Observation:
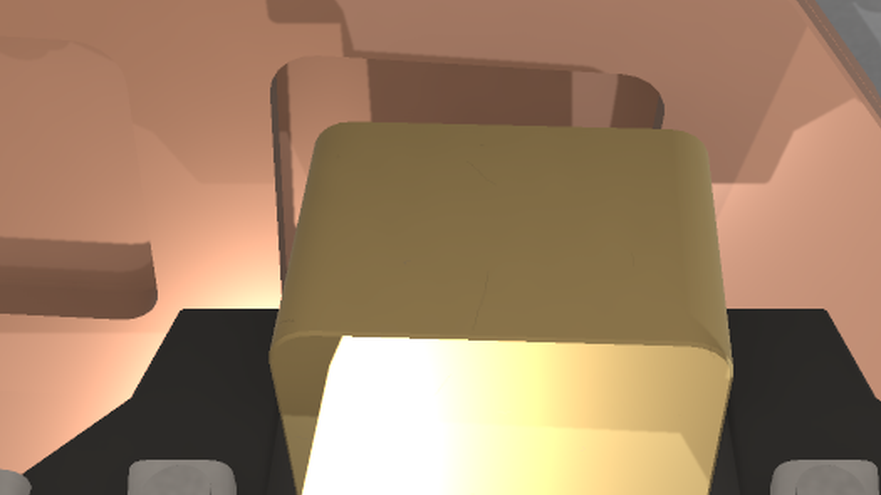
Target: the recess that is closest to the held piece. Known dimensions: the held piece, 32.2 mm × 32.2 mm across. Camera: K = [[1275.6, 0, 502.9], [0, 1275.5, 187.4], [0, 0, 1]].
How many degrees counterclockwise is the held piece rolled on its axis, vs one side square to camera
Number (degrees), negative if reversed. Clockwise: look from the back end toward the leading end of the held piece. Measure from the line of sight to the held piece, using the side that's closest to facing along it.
1.6
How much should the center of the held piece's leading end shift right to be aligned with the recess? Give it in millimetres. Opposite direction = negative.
-4.5
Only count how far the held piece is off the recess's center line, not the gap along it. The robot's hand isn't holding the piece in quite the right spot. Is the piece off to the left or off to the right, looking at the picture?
It's off to the right.
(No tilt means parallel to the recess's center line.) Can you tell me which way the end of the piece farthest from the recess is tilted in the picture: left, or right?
Left
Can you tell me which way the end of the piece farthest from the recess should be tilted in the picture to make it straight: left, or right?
Right
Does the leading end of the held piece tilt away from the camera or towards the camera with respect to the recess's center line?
Towards
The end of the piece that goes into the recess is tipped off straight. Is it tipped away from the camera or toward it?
toward
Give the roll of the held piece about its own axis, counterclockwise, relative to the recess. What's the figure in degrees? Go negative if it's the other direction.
4.3
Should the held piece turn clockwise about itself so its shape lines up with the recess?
Yes
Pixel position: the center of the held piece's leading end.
(510, 261)
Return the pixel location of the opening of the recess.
(460, 213)
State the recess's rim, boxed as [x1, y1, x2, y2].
[267, 52, 671, 344]
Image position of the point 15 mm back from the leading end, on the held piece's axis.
(503, 398)
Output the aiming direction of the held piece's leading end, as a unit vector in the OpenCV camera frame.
[0.04, -0.69, 0.72]
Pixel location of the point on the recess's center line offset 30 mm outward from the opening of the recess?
(450, 486)
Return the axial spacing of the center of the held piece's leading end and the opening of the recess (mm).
6.1
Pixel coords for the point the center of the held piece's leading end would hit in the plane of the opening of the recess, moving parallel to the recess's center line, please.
(510, 214)
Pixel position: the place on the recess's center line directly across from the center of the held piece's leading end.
(458, 260)
